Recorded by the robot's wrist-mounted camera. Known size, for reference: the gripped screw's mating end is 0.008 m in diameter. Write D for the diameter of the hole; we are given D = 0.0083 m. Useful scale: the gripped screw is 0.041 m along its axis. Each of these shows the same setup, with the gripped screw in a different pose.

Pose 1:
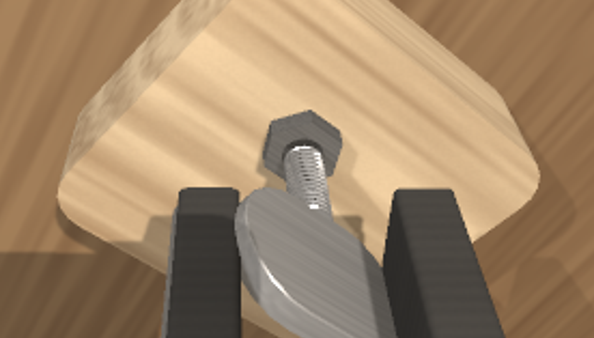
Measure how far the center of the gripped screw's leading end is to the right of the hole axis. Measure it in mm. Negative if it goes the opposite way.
0.0
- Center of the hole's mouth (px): [302, 155]
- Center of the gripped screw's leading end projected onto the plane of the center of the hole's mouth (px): [302, 155]
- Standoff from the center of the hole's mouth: 1.4 mm

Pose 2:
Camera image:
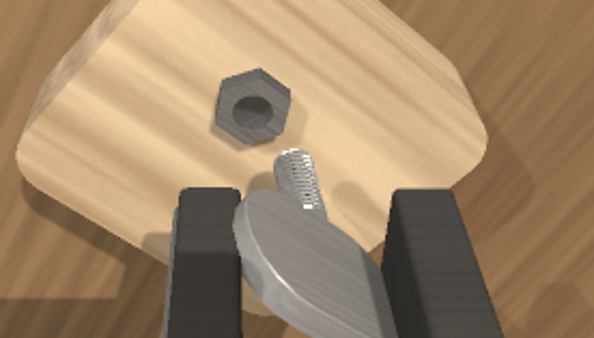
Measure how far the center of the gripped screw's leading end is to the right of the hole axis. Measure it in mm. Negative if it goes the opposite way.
7.2
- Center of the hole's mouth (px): [252, 112]
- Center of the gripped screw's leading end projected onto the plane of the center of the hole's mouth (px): [289, 136]
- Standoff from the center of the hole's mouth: 9.2 mm

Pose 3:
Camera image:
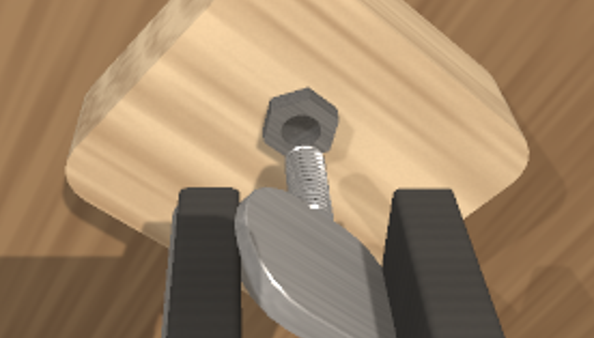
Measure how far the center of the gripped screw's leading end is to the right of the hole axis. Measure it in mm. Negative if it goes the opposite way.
0.0
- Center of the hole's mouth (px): [301, 131]
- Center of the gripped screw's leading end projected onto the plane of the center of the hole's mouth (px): [301, 131]
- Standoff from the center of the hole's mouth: 9.1 mm

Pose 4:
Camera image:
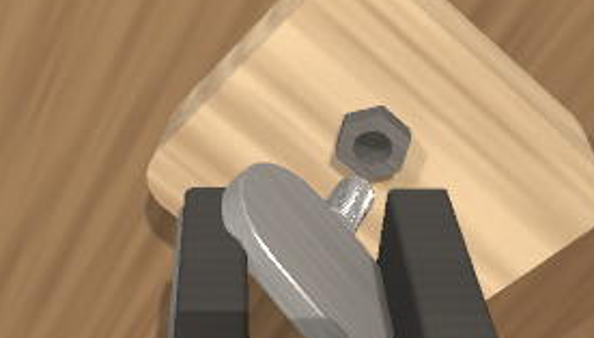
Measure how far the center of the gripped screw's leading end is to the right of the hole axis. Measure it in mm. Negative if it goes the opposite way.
-3.3
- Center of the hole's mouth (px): [372, 148]
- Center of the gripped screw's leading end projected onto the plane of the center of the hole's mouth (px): [356, 158]
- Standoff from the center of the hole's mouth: 13.0 mm
